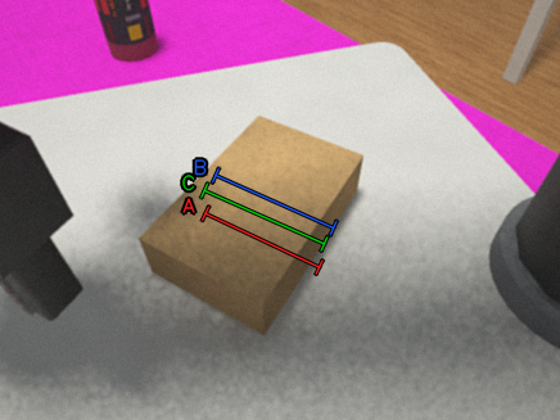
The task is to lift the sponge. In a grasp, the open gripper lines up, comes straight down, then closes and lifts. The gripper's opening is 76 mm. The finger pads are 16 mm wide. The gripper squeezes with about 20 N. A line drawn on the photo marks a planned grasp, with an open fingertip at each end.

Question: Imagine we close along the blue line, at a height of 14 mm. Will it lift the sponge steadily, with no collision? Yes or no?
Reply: Yes
